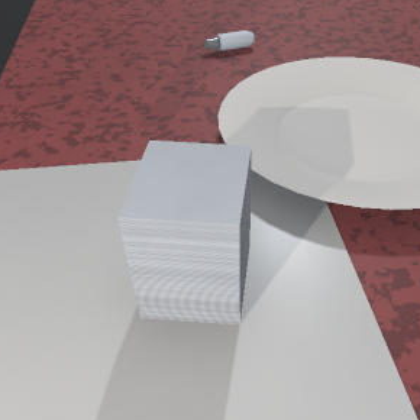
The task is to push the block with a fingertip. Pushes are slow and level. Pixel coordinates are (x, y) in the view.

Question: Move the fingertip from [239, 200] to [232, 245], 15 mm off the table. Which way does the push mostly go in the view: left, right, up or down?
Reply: down

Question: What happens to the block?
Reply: It slides, and turns clockwise by about 15° (seen from above).
